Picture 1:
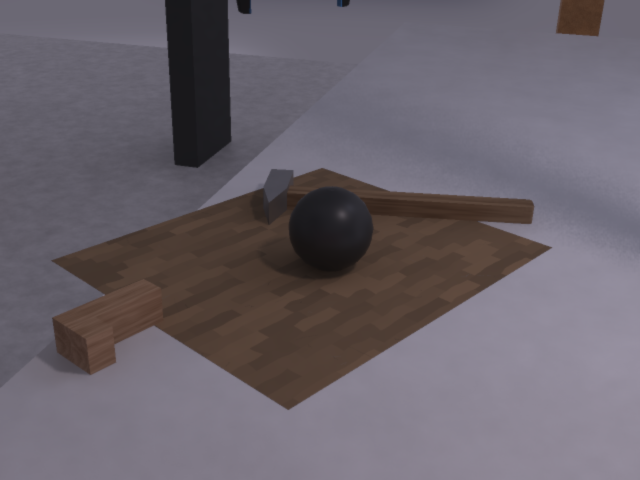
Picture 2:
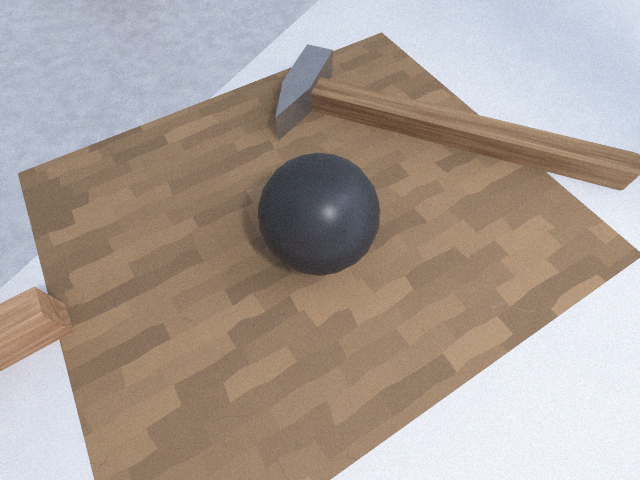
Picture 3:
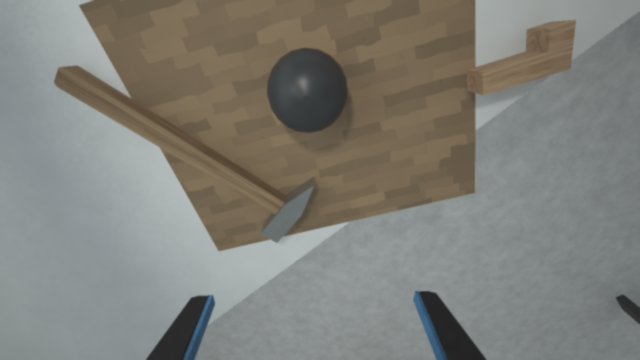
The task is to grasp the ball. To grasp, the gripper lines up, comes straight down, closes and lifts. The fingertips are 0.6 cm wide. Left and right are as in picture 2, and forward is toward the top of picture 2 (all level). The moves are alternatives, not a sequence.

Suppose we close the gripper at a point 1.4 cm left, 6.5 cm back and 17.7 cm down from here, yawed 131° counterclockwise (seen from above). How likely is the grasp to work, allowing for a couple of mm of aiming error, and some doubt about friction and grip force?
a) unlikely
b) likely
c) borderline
a

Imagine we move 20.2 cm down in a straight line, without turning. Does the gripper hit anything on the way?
No

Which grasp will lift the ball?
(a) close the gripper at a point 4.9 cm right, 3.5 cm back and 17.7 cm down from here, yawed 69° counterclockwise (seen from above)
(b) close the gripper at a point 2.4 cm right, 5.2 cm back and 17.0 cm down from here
(b)
